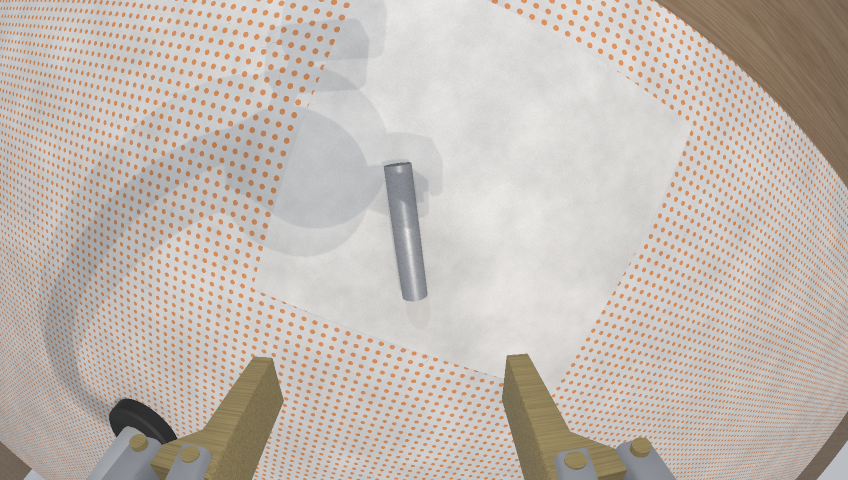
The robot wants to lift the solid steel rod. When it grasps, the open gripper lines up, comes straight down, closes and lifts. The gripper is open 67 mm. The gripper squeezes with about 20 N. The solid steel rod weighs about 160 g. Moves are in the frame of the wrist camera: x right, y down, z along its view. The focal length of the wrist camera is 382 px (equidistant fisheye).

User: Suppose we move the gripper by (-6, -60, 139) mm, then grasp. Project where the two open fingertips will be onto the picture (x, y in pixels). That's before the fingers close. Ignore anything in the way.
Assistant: (346, 212) and (450, 209)

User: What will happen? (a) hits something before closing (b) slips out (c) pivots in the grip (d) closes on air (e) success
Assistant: e

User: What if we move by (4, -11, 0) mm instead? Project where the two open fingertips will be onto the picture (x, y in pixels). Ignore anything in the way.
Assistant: (287, 347) and (518, 342)

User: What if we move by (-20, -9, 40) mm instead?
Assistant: (268, 320) and (433, 320)

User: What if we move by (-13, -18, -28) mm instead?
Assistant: (182, 340) and (471, 345)

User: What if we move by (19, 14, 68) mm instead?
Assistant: (372, 359) and (514, 353)
